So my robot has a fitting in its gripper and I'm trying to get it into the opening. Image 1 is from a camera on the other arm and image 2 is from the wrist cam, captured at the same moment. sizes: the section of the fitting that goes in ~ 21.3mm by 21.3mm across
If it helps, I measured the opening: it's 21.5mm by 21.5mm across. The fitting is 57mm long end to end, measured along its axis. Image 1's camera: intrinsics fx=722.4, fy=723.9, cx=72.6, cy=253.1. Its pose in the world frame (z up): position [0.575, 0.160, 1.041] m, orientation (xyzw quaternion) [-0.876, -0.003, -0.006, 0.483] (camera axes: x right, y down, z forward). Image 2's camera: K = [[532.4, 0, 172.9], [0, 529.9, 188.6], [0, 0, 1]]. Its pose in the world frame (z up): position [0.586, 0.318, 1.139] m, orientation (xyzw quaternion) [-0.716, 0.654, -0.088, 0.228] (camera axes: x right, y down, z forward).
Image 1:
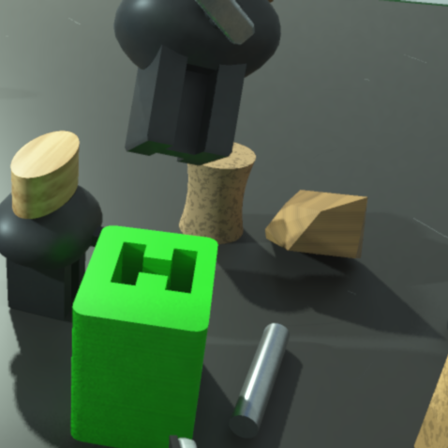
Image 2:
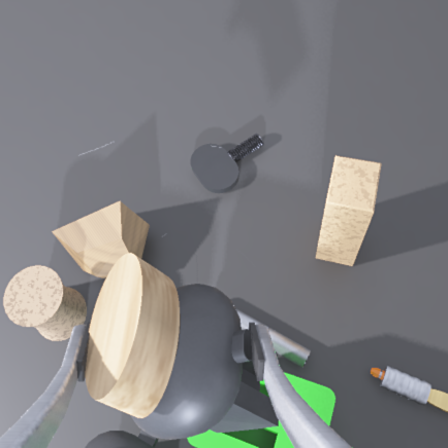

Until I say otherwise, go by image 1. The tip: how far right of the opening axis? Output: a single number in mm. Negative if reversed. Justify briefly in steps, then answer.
Tip at [175, 154], opening at [155, 266]
Gap along the axis ≈ 34.0 mm
Pushed straight in, it lands at [164, 267]
Its miss has a component of 8.8 px right
Scale that way ≈ 3.64 px/mm
Offset = 8.8 / 3.64 = 2.4 mm
Answer: +2.4

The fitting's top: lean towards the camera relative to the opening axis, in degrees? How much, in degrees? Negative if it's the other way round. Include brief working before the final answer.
If it were straight, the fitting would be seen about 66° from end-on
It's seen about 100° from end-on
Its top leans 100 - 66 = 34° away from the camera, so its tip points towards the camera
Answer: -34

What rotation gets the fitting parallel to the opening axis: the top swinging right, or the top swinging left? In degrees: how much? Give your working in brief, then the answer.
Tip at [175, 154]
30 mm back along its center line: [194, 36]
If it were straight, that would be at [186, 33]
The difference has a component of 9.0 px right
At about 4.2 px/mm, that's 9.0 / 4.2 = 2.1 mm
Its top leans asin(2.1 / 30) = 4° that way, so its tip points left
Answer: Left, 4°

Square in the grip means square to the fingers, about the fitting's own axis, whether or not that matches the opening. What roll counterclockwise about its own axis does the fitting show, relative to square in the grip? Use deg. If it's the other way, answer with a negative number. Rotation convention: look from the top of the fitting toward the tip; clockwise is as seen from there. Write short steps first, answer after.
Across its tip, its midline runs from [136, 146] to [212, 161]
Square in the fingers, that would run from [138, 145] to [210, 162]
So it's rolled about 8° clockwise
Answer: -8

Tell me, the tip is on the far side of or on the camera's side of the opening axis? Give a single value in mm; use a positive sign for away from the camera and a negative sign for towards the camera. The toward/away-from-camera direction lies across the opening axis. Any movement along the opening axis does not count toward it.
-0.2

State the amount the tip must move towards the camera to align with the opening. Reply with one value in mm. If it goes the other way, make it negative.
-0.2

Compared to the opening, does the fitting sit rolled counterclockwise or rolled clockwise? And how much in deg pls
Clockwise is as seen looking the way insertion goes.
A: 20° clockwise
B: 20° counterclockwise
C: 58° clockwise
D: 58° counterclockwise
B
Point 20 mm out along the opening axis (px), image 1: [161, 202]
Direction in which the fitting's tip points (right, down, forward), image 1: [-0.17, 0.99, -0.02]
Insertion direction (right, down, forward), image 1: [-0.01, 0.85, 0.53]
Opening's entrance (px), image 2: [251, 410]
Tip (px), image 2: [249, 393]
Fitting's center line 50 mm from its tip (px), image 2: [135, 331]
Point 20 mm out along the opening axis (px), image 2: [248, 405]
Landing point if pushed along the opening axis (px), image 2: [253, 403]
